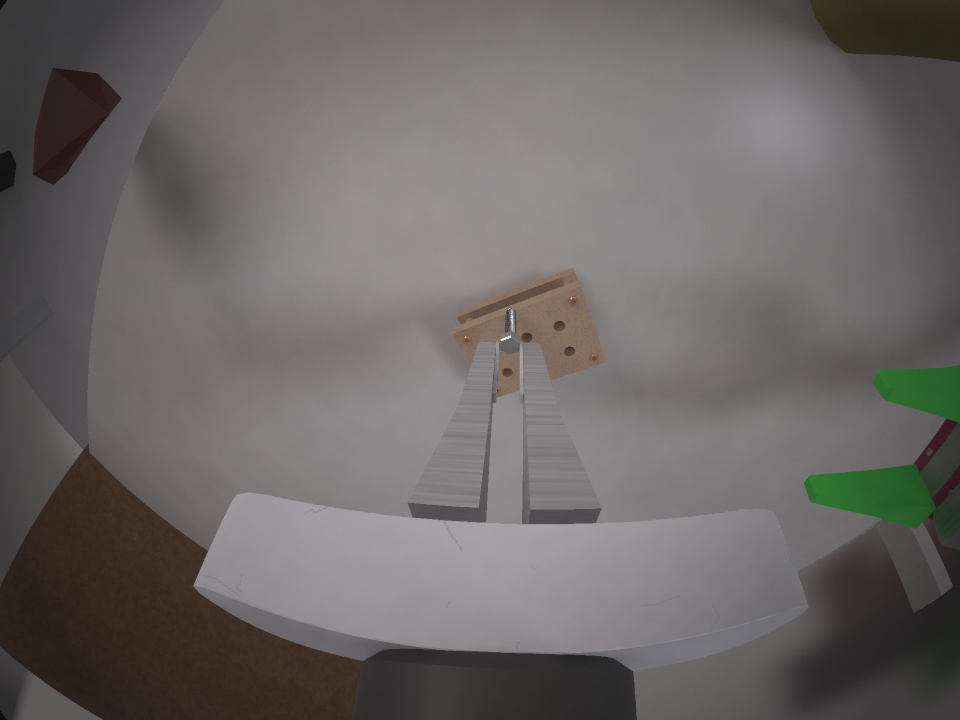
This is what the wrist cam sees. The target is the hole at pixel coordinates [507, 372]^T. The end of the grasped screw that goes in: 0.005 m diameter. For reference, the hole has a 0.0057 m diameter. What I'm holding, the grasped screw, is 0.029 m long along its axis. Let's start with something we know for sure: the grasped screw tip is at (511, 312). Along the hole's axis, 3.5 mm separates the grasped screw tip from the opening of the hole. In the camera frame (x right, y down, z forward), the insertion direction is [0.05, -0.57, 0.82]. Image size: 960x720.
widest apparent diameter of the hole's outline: 11 px
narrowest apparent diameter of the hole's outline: 9 px
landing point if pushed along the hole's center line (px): (511, 309)

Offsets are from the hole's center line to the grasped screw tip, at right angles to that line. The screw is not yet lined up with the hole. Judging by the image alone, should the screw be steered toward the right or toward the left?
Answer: Toward the left
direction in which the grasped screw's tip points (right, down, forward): [0.06, -0.56, 0.83]

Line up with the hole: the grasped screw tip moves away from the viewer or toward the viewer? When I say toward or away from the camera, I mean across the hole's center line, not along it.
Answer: away

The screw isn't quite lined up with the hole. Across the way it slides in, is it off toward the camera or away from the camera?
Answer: toward
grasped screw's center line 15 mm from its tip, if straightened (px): (511, 329)
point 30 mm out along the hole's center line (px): (506, 412)
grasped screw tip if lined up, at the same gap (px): (507, 376)

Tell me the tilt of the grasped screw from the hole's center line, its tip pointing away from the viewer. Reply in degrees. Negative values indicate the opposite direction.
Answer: 0.9
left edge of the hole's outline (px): (501, 372)
